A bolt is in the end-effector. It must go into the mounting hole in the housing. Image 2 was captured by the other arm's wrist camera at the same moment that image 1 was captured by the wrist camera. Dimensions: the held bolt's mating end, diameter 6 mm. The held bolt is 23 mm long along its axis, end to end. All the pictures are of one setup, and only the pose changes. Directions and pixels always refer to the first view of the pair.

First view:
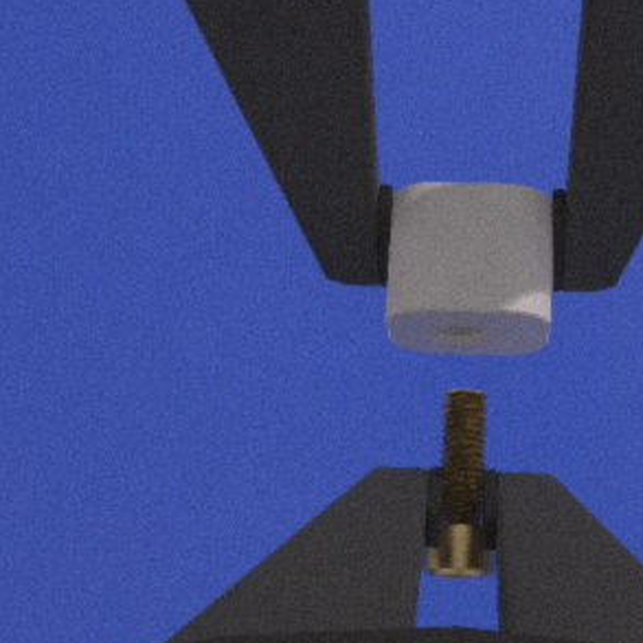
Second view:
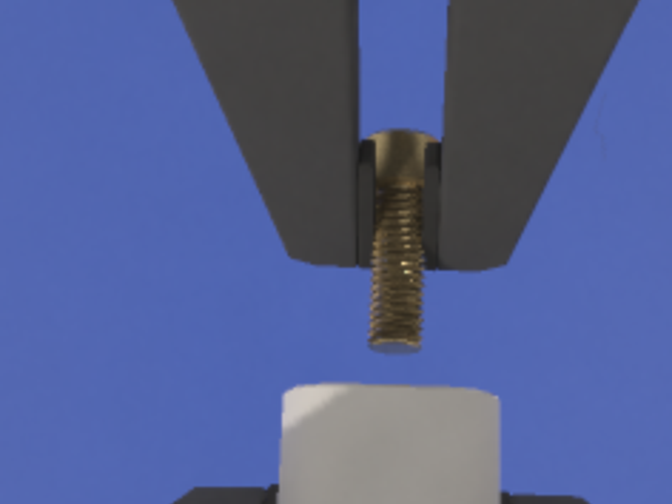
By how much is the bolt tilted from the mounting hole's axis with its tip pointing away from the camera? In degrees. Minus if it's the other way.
0
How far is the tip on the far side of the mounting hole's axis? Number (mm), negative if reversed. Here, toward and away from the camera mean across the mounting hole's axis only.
+5
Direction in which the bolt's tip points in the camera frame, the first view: [0.03, -0.94, 0.35]
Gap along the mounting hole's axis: 7 mm

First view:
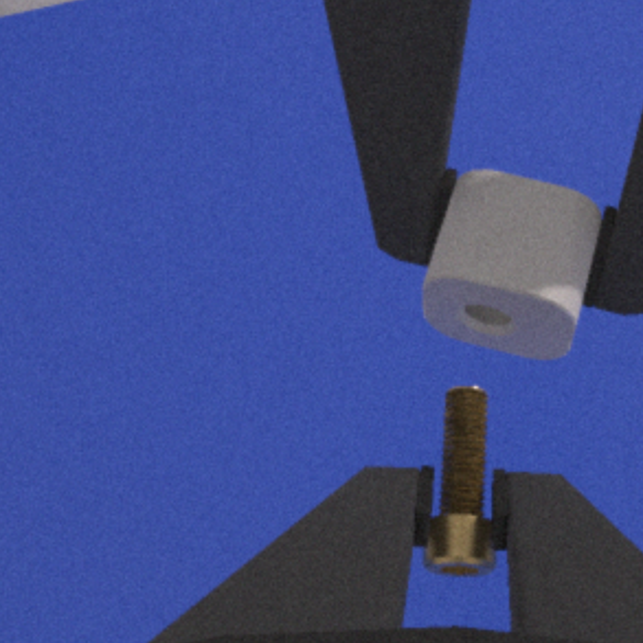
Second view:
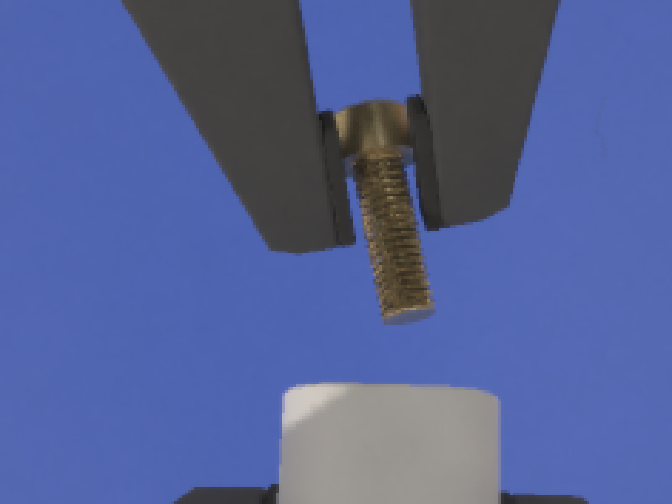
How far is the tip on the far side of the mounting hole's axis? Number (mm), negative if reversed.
+3
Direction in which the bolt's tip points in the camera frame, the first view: [0.03, -0.88, 0.48]
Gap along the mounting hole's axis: 10 mm

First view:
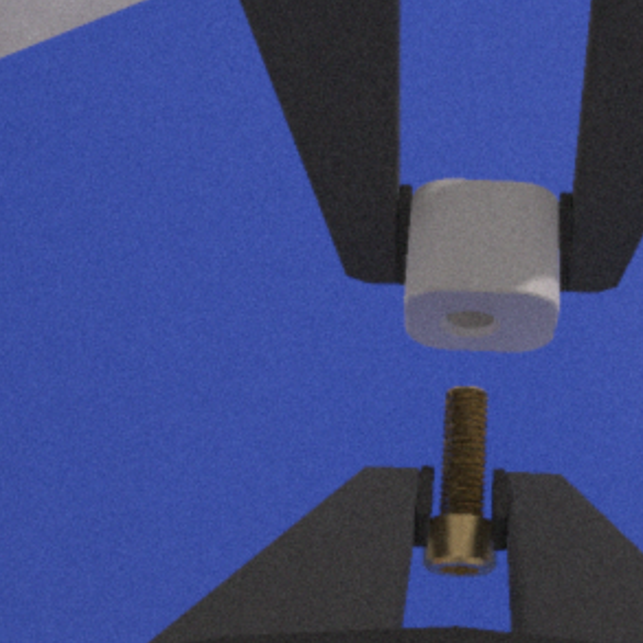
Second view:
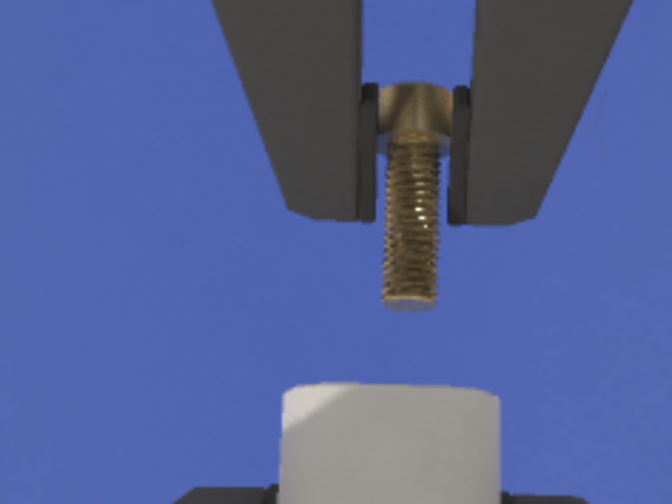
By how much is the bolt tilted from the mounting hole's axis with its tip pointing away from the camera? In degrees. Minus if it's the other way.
0
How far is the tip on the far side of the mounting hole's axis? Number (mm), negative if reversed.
0
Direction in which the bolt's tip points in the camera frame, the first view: [0.03, -0.88, 0.48]
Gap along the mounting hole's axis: 10 mm
